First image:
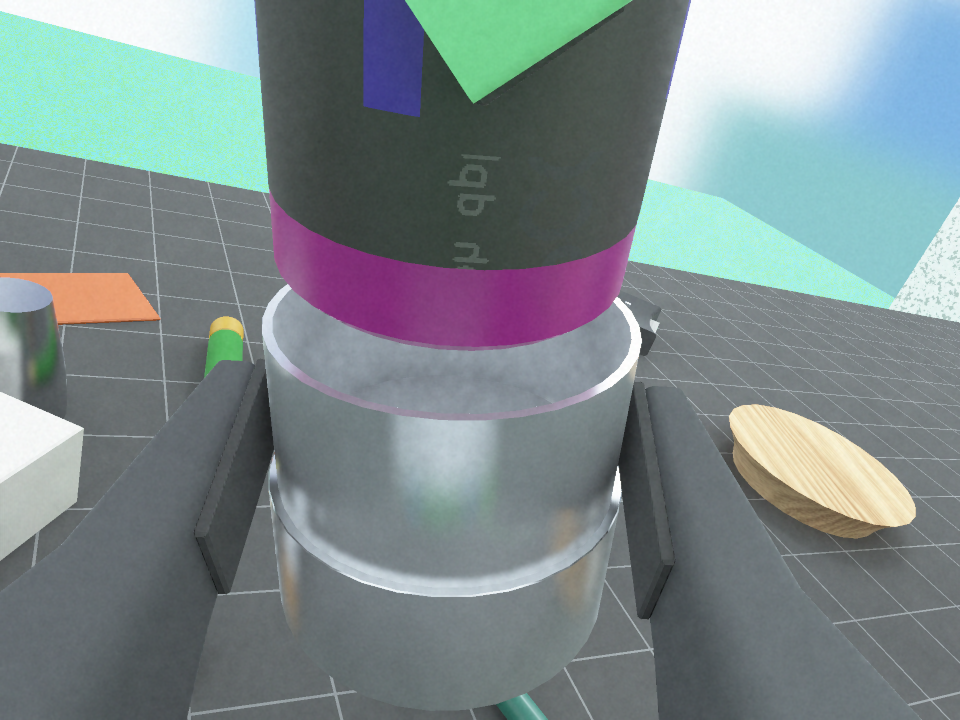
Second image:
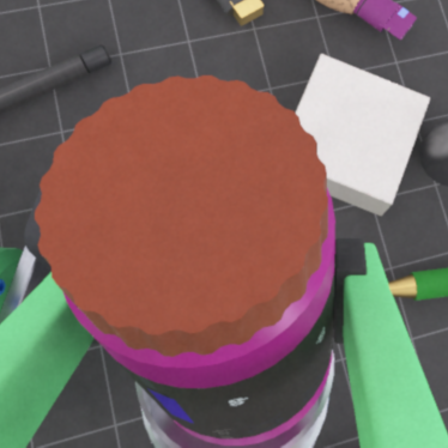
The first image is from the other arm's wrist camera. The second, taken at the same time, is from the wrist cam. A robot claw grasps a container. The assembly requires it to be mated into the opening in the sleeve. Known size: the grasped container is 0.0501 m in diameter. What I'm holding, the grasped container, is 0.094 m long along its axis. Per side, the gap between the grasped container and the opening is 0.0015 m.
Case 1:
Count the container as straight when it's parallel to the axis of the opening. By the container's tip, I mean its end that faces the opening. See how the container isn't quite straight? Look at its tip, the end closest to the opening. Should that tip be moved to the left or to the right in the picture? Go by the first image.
Right

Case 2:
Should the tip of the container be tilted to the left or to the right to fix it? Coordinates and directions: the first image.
The tip should be tilted to the right.

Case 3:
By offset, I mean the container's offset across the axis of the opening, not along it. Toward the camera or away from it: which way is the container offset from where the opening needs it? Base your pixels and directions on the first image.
Away

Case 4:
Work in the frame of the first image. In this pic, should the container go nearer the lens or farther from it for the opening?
Nearer

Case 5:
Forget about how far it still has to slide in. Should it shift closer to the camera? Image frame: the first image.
Yes

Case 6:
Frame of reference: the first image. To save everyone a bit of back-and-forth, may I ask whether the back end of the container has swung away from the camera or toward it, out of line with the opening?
Toward

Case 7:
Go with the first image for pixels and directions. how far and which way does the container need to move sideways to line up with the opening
0.8 mm right

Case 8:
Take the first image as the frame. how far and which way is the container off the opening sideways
0.8 mm left

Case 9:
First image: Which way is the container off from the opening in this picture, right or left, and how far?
Left, 0.8 mm
